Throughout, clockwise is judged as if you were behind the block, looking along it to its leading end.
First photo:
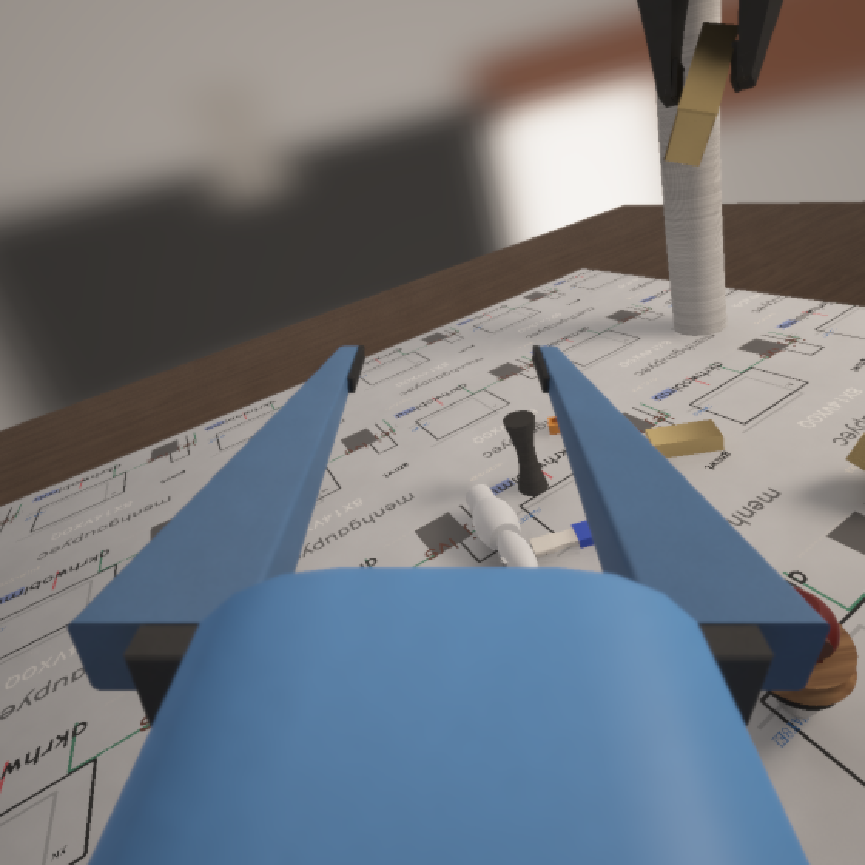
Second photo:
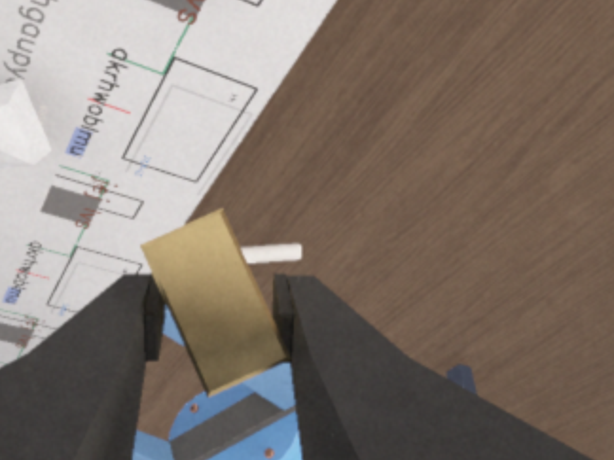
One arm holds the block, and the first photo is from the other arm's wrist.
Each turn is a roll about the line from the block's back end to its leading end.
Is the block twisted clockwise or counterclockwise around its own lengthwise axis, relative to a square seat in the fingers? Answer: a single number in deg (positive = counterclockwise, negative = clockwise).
25
